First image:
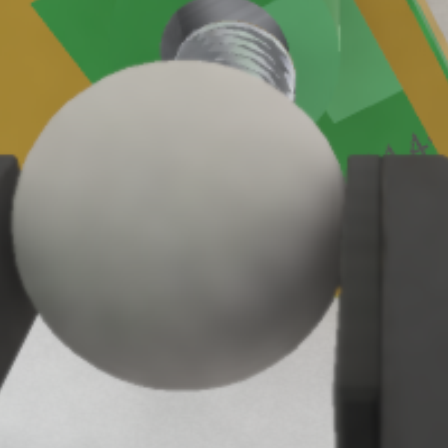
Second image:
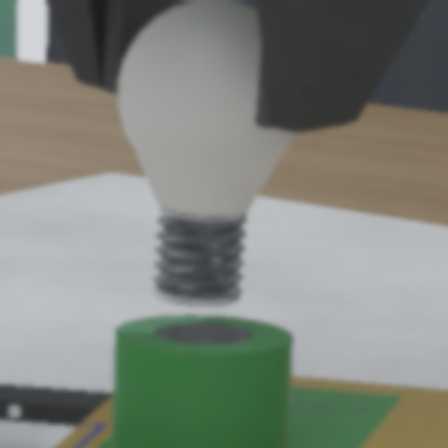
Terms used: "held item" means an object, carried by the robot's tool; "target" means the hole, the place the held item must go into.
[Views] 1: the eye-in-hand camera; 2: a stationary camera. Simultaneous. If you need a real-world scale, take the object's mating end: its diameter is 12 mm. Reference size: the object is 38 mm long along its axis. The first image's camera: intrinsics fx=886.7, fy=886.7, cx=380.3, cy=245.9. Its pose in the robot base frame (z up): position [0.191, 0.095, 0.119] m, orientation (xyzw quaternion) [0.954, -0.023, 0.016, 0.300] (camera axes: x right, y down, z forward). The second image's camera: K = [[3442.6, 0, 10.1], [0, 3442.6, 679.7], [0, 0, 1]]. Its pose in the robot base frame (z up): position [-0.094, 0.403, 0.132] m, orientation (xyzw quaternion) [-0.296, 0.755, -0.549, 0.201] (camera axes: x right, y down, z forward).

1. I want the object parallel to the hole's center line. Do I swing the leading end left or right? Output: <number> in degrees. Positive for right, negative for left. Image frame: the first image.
-2.5
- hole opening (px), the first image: (225, 57)
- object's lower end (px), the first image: (236, 76)
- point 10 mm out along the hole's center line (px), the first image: (214, 100)
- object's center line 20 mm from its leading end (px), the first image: (202, 182)
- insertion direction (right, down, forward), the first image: [-0.04, -0.57, 0.82]
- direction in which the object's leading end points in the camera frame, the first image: [0.00, -0.57, 0.82]
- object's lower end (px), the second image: (196, 296)
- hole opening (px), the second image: (203, 333)
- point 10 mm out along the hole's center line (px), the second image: (206, 257)
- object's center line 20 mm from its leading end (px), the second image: (207, 143)
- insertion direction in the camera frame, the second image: [-0.02, 0.95, 0.32]
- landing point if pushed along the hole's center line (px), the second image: (195, 331)
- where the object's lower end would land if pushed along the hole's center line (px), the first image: (240, 57)
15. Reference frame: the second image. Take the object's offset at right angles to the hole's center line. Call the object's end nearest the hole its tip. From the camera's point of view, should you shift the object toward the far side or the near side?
The near side
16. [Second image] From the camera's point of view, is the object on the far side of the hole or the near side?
The far side
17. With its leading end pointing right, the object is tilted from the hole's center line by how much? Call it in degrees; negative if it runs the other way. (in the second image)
-2.0
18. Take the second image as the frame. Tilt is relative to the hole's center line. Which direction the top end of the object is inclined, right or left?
It is inclined to the right.
